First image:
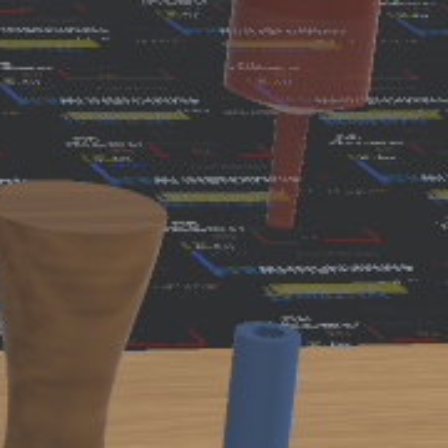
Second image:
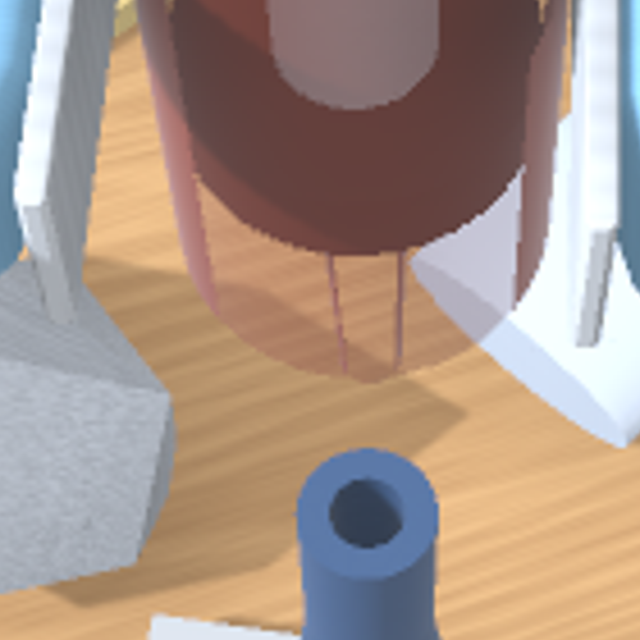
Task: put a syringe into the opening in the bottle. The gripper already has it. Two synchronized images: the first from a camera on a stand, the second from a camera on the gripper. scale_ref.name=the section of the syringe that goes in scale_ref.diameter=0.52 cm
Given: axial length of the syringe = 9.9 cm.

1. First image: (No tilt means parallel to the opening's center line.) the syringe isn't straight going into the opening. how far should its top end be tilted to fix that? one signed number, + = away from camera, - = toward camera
-2°

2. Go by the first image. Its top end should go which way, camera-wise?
Toward the camera.

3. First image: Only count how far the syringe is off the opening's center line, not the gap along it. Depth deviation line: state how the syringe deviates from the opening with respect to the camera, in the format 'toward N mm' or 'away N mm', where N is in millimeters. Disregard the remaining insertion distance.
toward 3.7 mm
